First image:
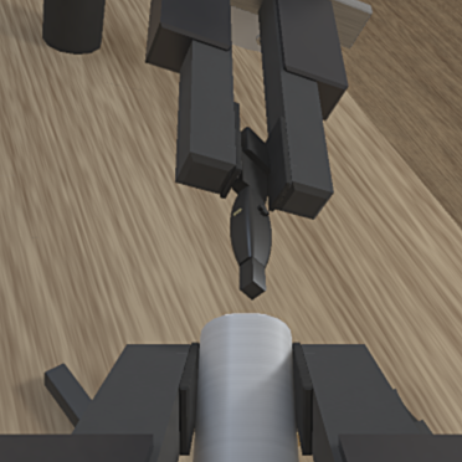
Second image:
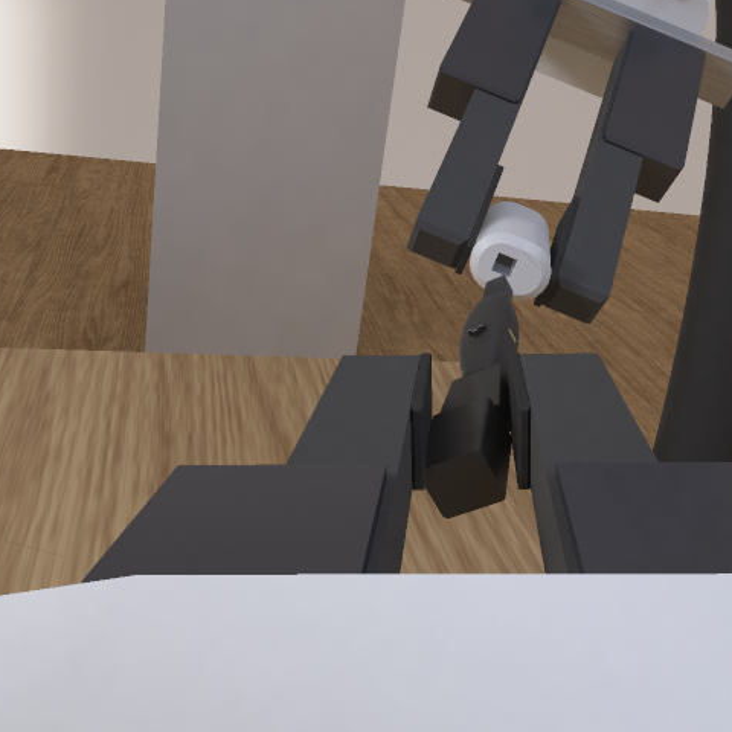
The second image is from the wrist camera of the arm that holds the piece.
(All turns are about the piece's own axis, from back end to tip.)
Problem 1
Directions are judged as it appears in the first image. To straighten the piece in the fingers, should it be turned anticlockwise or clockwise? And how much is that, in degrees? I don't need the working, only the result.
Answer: Anticlockwise, 25.9°
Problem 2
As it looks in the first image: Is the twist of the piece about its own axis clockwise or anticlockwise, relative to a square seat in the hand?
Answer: Clockwise
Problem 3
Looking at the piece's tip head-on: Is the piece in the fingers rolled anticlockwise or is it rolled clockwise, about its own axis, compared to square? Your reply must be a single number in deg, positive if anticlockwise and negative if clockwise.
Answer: -25.9
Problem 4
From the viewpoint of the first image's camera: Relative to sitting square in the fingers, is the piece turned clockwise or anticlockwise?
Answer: Clockwise
